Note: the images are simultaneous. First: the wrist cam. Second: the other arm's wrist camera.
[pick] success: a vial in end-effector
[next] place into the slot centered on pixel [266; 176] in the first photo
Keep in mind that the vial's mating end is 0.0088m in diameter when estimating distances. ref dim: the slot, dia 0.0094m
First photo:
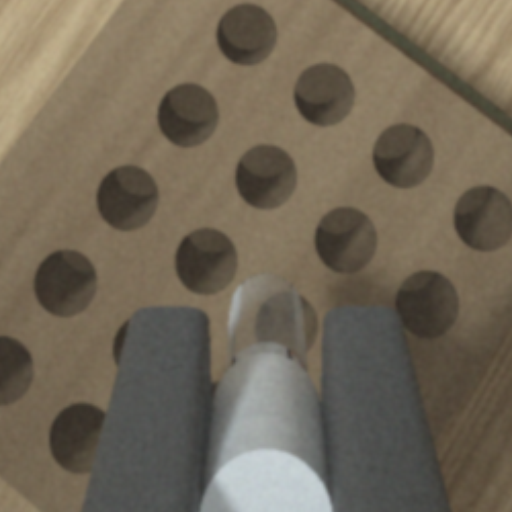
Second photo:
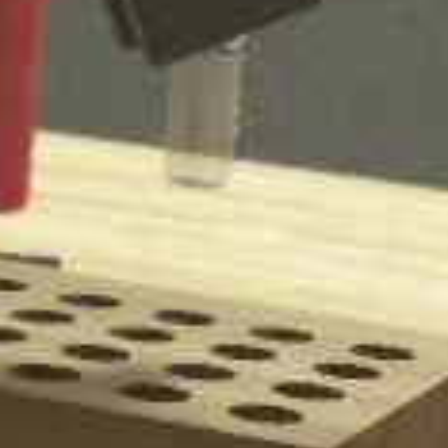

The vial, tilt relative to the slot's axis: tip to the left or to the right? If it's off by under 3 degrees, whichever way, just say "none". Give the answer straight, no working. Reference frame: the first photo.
none
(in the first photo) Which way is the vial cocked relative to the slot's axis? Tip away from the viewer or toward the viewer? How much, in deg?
0 degrees
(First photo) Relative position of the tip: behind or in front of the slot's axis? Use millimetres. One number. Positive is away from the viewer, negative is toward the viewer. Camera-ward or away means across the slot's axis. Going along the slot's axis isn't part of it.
8.6
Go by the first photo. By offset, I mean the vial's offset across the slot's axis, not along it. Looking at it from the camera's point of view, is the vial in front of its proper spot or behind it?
behind
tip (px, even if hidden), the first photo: (266, 308)
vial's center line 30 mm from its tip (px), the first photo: (266, 471)
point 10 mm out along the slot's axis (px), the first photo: (266, 199)
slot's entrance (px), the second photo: (242, 352)
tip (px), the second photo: (195, 183)
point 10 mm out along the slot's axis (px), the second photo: (250, 279)
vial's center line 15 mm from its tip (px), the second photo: (206, 69)
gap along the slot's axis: 22.5 mm
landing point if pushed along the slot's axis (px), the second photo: (180, 350)
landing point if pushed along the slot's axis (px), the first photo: (266, 238)
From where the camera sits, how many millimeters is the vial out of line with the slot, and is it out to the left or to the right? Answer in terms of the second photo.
8.3 mm, to the left
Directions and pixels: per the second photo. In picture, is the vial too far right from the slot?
No
